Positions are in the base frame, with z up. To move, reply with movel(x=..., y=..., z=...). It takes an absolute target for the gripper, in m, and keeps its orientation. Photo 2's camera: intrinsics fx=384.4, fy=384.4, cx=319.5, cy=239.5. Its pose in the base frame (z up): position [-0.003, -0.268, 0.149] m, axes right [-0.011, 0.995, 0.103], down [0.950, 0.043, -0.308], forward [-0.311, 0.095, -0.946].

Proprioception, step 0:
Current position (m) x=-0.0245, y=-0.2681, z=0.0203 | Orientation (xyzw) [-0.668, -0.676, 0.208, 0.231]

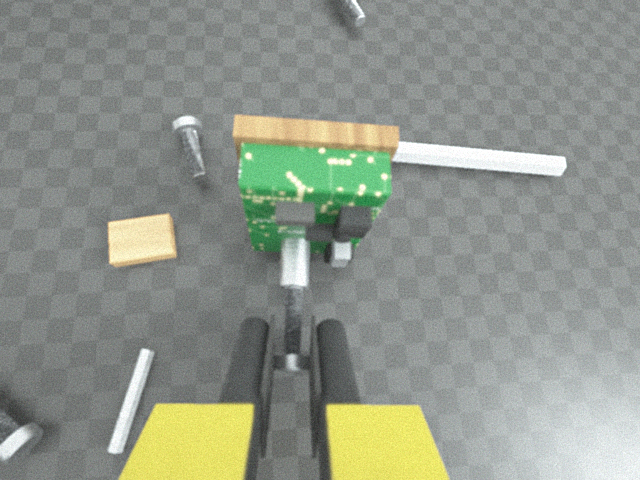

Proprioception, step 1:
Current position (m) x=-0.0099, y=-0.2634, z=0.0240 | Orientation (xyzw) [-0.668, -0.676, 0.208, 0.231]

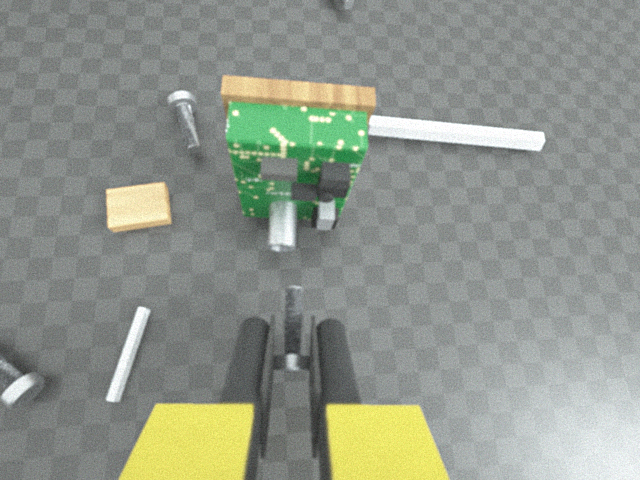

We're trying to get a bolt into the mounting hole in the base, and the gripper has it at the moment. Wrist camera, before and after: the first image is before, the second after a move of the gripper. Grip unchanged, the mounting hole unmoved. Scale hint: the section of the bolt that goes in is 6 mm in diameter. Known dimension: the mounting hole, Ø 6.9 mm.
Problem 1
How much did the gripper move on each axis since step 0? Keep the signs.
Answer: x=0.0146, y=0.0047, z=0.0037
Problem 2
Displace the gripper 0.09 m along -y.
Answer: movel(x=-0.0099, y=-0.3534, z=0.0240)
